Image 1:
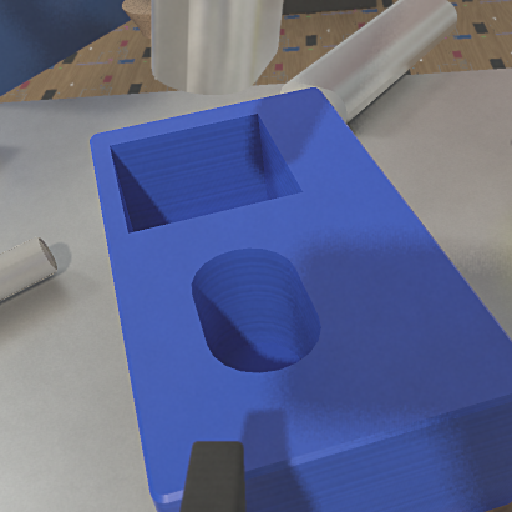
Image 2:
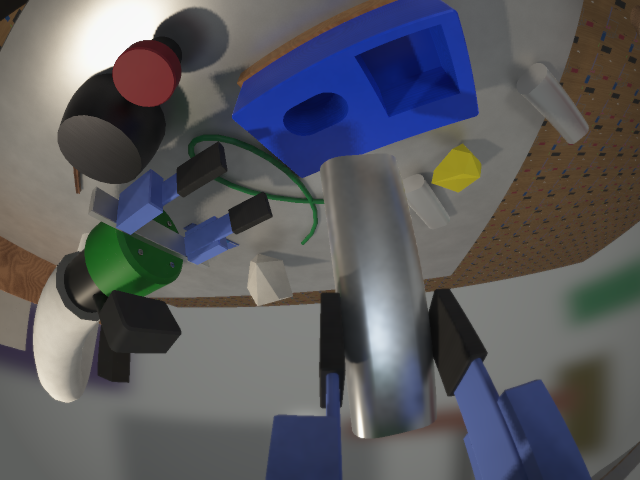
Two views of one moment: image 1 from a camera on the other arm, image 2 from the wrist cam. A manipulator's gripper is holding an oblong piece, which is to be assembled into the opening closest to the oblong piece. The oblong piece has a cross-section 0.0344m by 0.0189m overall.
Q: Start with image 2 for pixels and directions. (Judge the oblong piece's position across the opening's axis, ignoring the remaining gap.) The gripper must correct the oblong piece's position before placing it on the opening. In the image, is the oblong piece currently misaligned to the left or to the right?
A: To the right
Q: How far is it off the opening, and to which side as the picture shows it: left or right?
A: 19.2 mm to the right
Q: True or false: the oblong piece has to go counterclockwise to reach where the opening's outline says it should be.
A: True.
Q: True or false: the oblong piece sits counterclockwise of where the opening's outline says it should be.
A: False.
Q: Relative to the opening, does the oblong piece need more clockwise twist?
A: No.
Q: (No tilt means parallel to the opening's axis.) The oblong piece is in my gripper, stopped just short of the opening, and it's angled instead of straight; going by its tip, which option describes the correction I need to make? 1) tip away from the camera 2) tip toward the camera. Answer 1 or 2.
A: 1
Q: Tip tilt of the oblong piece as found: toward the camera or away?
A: As found, the tip is tilted 10.6° toward the camera.
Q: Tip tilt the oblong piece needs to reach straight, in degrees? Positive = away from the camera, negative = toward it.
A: +10.6°
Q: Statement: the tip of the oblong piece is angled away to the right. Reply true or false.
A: false
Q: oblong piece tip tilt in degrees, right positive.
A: -4.2
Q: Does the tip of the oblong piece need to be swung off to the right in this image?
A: Yes.
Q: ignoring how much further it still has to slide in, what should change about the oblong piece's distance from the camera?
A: make it farther
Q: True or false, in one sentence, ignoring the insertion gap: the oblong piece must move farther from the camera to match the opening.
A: True, it must move farther from the camera.
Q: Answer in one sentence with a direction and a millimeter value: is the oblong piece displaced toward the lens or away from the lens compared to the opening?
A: It is displaced 5.6 mm toward the lens.
